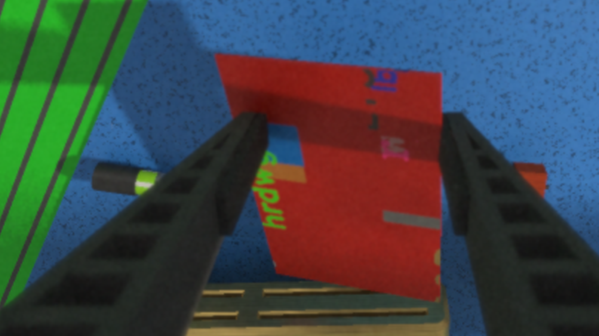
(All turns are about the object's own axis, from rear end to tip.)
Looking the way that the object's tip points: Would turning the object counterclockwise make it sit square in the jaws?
Yes
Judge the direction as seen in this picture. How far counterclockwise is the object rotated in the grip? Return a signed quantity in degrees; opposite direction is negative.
-14
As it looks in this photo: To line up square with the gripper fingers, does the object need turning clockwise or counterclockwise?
Counterclockwise
